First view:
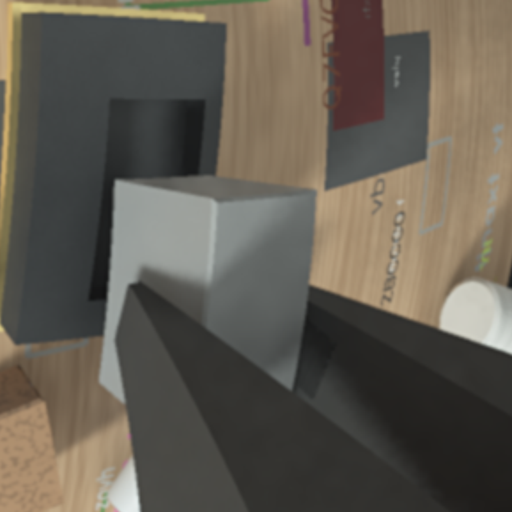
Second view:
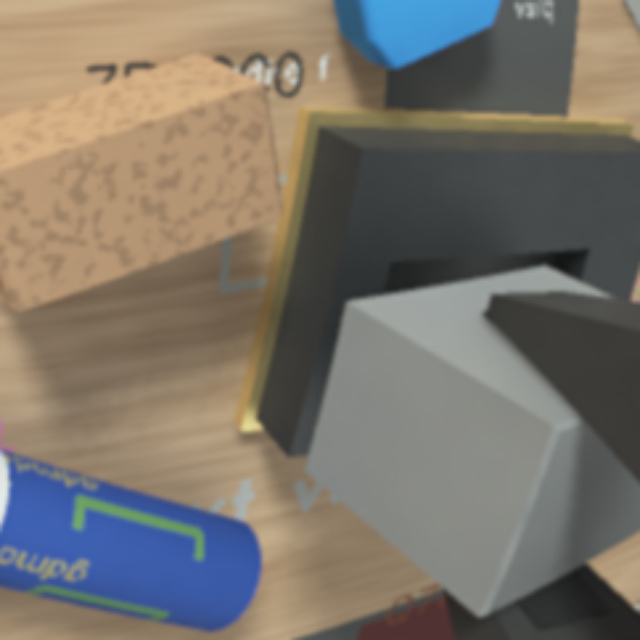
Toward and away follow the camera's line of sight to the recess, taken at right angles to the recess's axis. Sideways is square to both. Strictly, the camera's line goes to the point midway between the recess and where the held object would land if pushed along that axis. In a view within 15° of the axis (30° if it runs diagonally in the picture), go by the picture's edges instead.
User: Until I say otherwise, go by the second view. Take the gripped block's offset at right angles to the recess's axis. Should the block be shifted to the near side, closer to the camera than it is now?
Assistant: No
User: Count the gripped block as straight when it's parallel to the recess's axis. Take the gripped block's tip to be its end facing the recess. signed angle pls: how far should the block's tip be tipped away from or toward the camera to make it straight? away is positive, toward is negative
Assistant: +6°
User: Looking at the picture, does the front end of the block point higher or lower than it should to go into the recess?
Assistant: lower
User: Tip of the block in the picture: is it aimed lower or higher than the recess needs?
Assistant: lower
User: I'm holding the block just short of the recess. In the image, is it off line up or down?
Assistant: down
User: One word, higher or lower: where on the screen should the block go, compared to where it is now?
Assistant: higher
